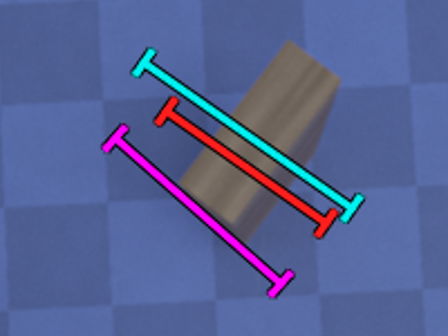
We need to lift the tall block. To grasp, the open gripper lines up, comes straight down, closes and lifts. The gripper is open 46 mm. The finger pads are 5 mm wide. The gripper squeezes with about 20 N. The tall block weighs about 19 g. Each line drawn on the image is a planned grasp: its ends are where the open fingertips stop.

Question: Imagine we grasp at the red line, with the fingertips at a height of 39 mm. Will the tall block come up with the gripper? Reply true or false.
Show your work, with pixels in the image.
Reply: Open fingertips: (166, 111) and (326, 223)
Way in: clear.
The fingers overlap it by 37 mm from their tips.
Width at the pads: 12 mm
Once gripped, the pads press on it head-on.
Weight: about 19 g
Center of mass: (261, 165), 3 mm horizontally from the middle of where it's gripped
The pads can hold that.
Answer: true
